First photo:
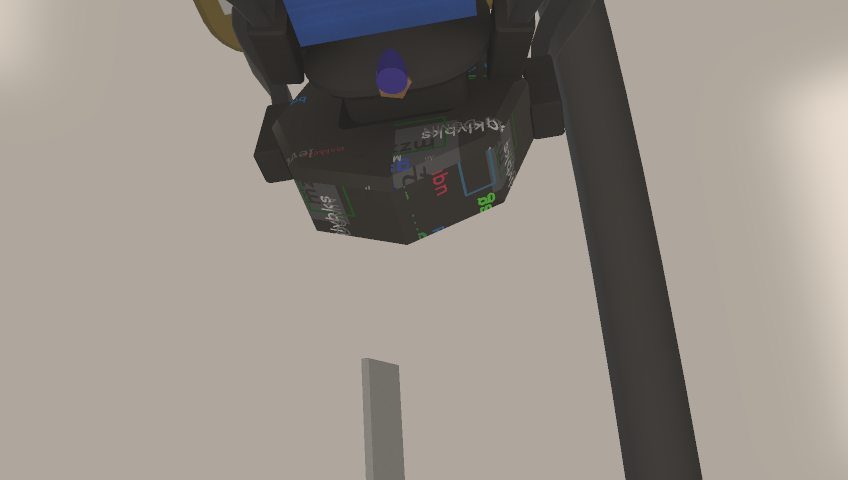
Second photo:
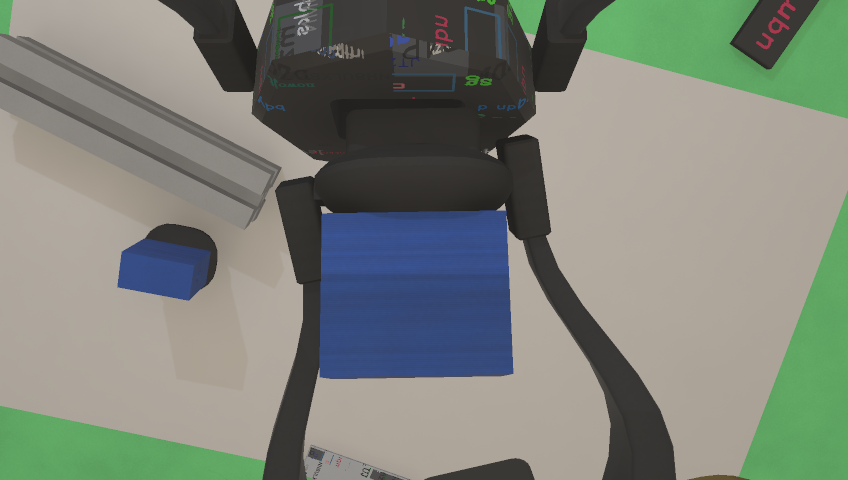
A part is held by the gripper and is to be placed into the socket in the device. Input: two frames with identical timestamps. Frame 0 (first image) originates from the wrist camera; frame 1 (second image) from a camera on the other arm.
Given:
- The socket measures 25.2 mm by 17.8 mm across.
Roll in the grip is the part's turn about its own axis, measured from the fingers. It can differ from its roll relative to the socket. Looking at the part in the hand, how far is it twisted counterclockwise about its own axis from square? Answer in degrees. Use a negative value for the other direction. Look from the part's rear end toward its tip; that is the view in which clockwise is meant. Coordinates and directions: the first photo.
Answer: 0
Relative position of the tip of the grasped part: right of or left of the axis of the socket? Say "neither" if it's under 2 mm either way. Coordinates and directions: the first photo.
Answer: right
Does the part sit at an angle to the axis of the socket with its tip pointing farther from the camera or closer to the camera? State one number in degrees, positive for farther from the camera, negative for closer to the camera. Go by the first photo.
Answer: 4
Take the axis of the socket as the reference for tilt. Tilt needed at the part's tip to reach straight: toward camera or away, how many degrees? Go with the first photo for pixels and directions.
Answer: Toward, 4°
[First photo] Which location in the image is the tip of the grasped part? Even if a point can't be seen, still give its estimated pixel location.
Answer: (410, 90)
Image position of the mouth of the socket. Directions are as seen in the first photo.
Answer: (398, 95)
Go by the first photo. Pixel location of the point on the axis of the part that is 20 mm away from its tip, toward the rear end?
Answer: (388, 4)
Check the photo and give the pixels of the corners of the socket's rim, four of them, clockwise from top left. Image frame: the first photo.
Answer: (345, 83), (456, 62), (458, 109), (337, 131)
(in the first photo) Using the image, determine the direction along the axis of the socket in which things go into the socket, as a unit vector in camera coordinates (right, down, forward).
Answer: [0.21, 0.69, 0.69]
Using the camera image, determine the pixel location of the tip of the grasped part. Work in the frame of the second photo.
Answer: (413, 125)
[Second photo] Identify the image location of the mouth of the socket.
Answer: (398, 121)
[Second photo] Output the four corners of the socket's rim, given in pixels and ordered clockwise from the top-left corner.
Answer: (328, 99), (465, 99), (460, 140), (339, 140)
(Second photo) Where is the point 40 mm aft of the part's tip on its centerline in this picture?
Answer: (416, 330)
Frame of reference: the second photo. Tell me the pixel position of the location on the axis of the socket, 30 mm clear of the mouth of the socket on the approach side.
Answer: (397, 269)
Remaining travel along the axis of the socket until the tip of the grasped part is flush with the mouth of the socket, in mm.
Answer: 1 mm
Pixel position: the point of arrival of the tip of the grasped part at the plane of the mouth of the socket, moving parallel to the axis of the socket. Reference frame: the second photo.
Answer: (413, 121)
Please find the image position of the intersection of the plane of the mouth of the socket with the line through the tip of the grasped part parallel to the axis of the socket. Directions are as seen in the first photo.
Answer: (411, 93)
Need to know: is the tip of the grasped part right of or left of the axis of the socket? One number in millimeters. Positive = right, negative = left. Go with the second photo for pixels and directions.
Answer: 3
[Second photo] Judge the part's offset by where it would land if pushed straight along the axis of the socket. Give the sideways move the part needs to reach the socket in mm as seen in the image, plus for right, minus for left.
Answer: -3 mm
